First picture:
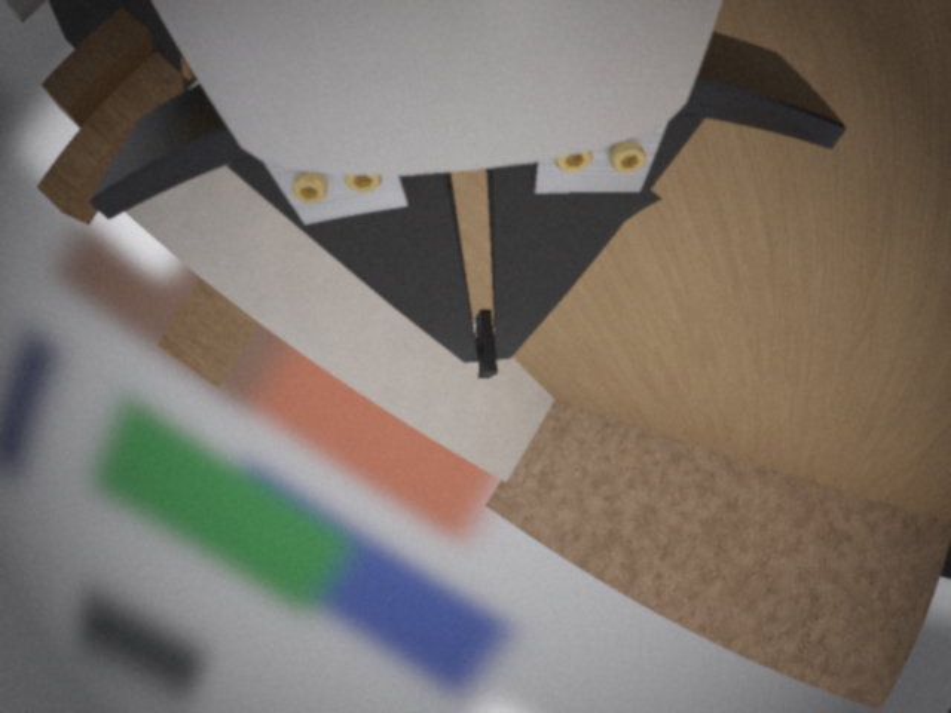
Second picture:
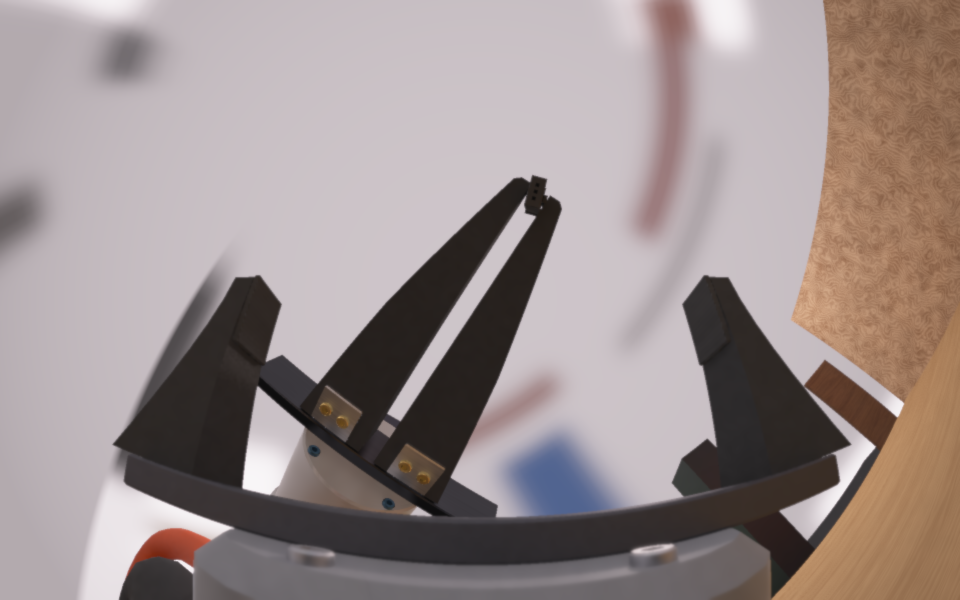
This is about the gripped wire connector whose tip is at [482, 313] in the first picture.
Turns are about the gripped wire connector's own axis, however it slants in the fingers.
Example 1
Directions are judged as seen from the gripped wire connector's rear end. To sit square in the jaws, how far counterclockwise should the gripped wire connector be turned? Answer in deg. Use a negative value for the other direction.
18
